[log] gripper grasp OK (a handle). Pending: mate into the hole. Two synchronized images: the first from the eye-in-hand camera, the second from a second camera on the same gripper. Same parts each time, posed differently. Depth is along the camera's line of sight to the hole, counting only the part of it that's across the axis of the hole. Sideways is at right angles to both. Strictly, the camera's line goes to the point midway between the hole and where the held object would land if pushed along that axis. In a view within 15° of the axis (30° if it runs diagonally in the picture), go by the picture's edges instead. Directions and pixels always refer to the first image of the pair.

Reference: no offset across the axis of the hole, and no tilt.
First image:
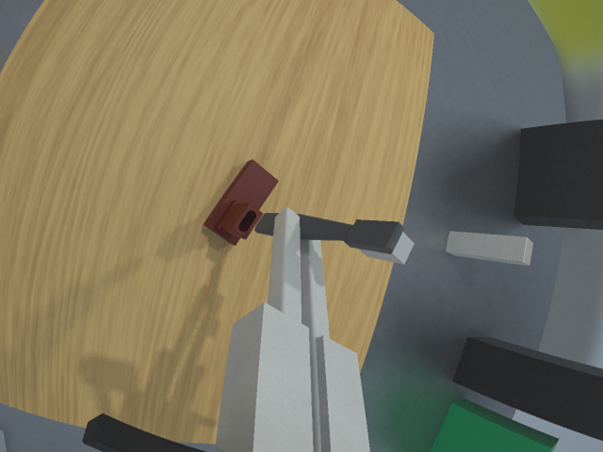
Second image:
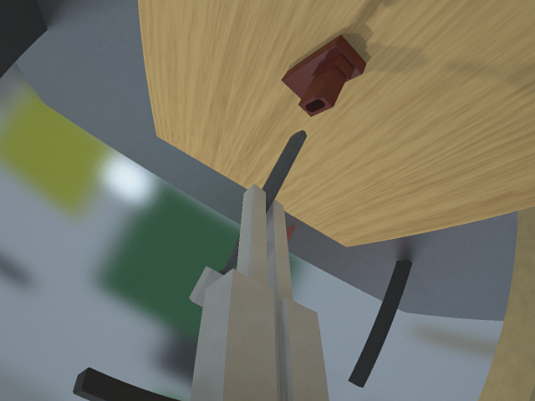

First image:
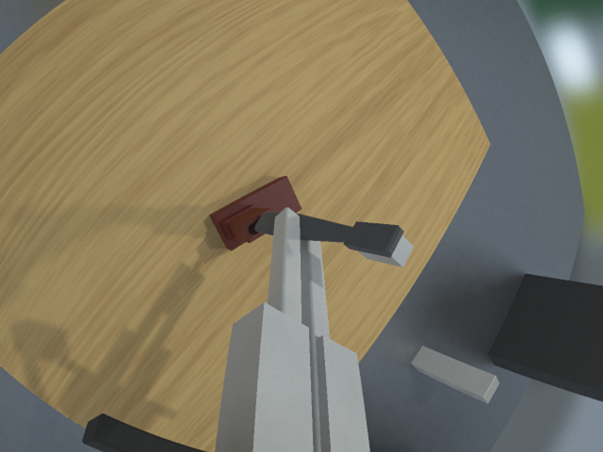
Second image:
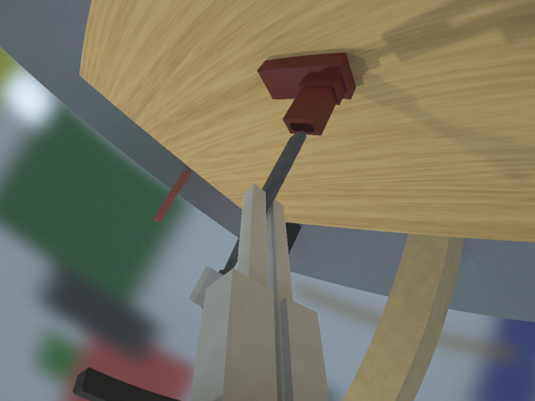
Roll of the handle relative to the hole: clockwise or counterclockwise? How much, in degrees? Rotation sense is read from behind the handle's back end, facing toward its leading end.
counterclockwise, 27 deg
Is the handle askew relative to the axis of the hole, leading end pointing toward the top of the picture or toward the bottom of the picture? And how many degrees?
0 deg
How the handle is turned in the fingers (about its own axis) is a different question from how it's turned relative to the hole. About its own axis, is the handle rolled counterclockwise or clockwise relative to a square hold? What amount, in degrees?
0 deg
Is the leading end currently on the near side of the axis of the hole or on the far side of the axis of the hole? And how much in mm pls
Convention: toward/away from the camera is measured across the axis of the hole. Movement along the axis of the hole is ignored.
near side, 1 mm
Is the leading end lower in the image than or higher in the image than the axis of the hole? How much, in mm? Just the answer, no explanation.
higher, 3 mm
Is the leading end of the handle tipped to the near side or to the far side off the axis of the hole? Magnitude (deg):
0 deg
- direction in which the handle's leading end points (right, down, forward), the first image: [-0.47, -0.07, 0.88]

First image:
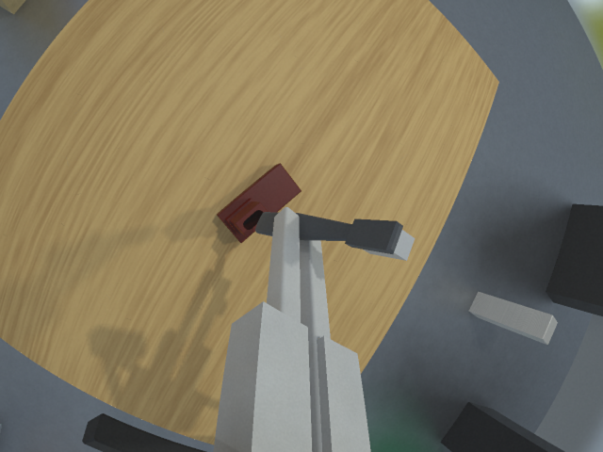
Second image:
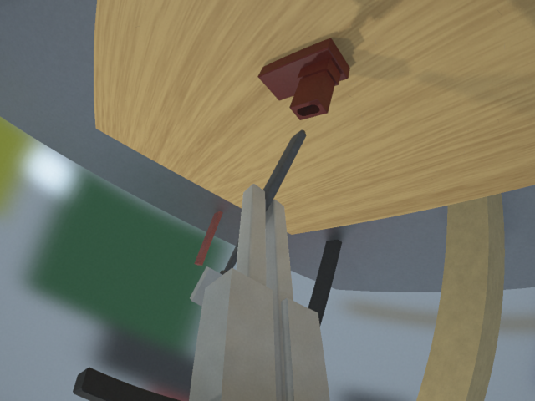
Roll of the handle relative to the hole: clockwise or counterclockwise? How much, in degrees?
counterclockwise, 23 deg
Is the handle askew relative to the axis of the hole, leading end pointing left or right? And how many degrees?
left, 8 deg
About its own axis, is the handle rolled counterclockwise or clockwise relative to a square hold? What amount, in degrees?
counterclockwise, 9 deg
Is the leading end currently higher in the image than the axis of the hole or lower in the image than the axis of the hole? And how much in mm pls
0 mm
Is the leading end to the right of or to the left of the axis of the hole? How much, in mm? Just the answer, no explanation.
0 mm
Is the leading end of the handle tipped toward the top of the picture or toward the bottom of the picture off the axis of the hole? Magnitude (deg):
down, 2 deg
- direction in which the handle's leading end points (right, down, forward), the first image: [-0.47, -0.05, 0.88]

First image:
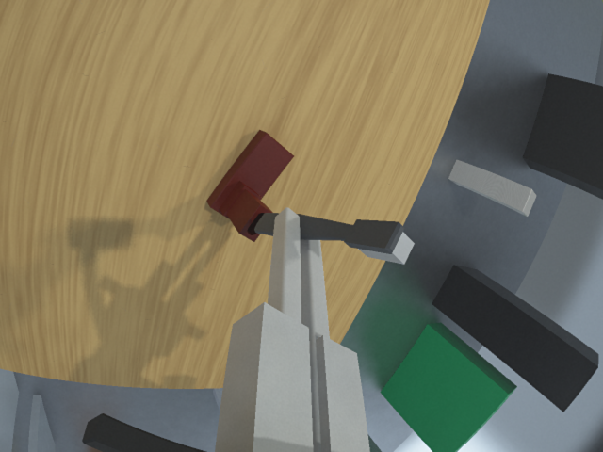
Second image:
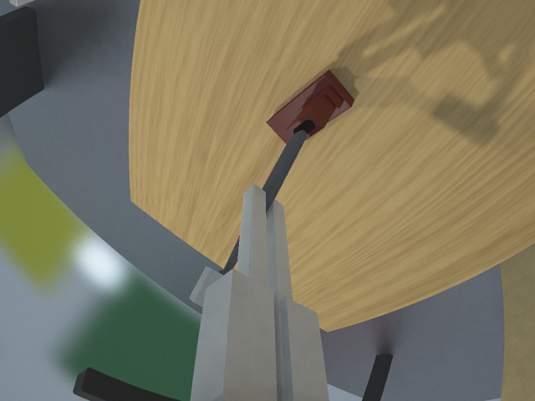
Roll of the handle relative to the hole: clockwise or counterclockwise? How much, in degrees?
clockwise, 4 deg
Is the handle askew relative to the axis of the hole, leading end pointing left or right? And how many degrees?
left, 14 deg
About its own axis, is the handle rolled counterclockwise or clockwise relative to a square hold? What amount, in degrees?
0 deg
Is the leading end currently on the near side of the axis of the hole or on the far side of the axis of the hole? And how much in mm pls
near side, 1 mm
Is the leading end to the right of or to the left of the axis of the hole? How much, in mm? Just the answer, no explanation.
right, 2 mm
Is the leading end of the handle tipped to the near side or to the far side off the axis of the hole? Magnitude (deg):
far side, 16 deg
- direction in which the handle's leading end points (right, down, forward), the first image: [-0.47, -0.05, 0.88]

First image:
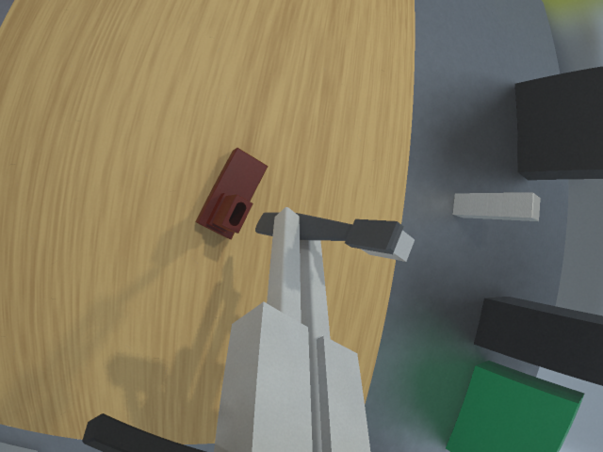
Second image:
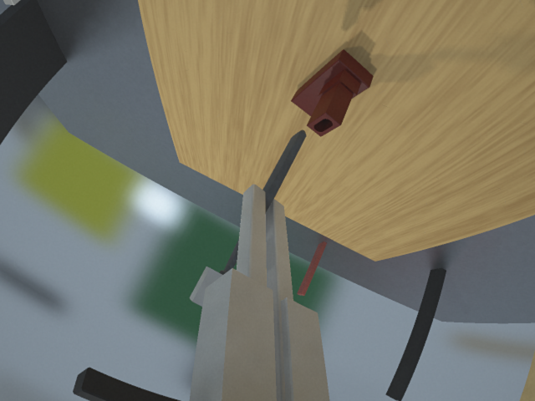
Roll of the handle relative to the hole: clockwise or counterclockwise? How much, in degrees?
clockwise, 1 deg
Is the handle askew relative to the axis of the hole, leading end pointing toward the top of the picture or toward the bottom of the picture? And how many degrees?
0 deg
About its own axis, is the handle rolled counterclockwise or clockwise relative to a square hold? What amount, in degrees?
counterclockwise, 7 deg
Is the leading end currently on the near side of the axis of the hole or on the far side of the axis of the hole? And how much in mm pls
far side, 12 mm
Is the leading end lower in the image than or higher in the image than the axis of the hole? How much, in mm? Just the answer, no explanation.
lower, 5 mm
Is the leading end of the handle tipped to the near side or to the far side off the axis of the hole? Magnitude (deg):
near side, 1 deg
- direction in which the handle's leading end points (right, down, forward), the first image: [-0.47, -0.05, 0.88]

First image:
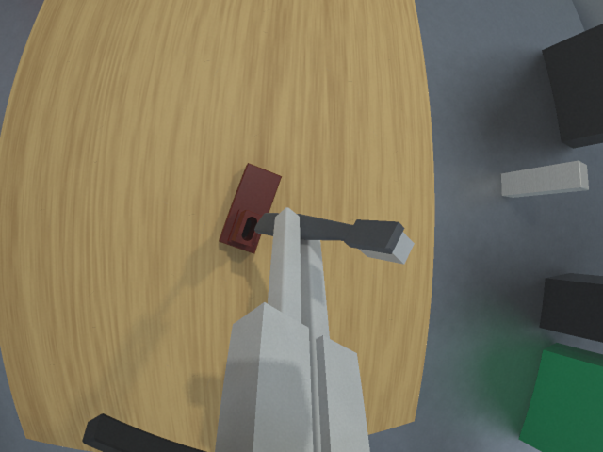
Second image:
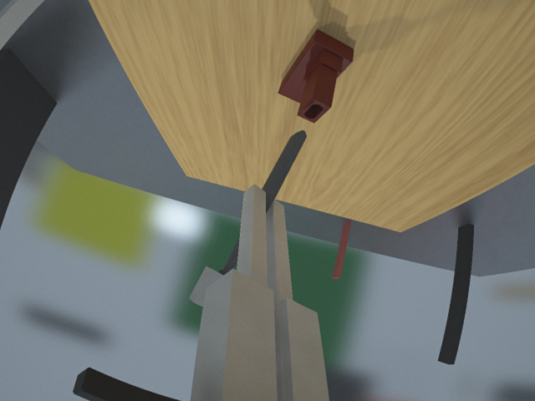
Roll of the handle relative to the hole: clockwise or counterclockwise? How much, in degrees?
clockwise, 15 deg
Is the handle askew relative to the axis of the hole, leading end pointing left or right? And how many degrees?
left, 11 deg
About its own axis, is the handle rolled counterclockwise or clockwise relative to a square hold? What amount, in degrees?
0 deg
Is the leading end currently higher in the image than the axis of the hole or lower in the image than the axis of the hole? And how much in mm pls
higher, 4 mm
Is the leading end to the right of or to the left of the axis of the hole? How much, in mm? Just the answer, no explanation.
right, 5 mm
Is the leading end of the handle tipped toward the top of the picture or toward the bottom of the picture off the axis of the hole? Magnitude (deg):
up, 4 deg
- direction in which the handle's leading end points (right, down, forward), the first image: [-0.47, -0.05, 0.88]
